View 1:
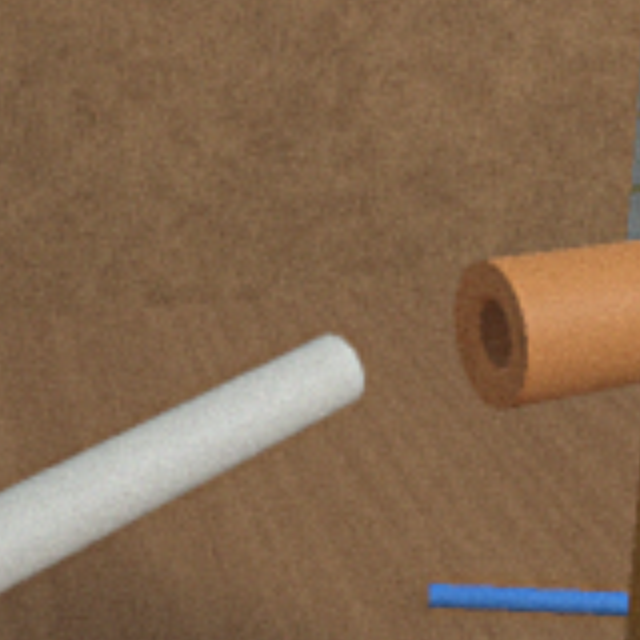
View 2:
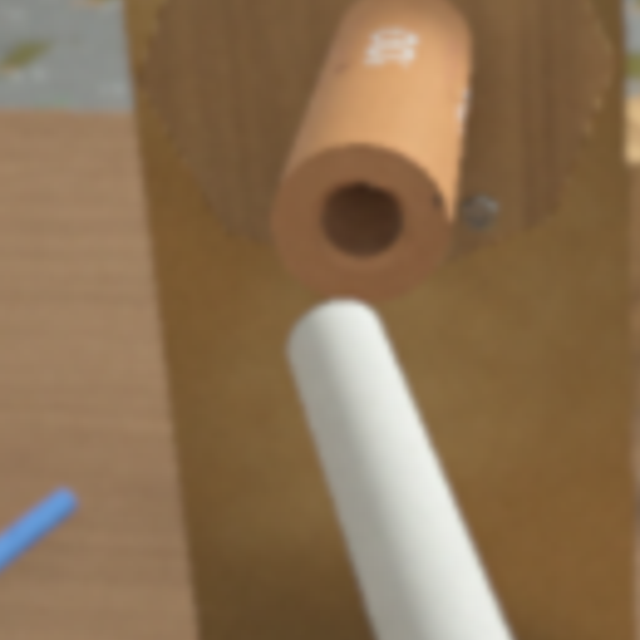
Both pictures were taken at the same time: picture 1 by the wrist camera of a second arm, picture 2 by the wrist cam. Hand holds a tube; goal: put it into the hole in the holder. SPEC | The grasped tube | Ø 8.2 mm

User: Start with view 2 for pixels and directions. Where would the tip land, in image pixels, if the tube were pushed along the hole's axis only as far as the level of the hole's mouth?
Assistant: (359, 237)
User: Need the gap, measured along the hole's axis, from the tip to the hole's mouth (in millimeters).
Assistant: 20 mm
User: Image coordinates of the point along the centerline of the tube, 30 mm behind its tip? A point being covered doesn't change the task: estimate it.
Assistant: (427, 595)
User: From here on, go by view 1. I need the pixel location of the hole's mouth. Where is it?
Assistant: (489, 334)
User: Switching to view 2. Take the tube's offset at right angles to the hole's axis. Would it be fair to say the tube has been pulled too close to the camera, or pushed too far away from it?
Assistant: pushed
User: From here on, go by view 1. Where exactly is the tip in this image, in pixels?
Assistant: (338, 368)
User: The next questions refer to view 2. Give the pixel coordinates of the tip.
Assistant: (334, 341)
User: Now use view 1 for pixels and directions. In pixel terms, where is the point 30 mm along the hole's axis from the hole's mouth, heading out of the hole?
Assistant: (252, 372)
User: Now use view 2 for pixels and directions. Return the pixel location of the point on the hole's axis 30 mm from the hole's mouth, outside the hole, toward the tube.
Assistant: (319, 396)
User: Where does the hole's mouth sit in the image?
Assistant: (361, 225)
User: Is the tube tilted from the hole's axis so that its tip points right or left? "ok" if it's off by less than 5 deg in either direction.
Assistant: Left
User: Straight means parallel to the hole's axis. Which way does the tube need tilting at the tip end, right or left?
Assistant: Right
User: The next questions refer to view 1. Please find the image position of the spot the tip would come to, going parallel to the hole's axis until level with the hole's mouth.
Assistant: (488, 344)
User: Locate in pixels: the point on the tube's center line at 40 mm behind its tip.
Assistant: (24, 529)
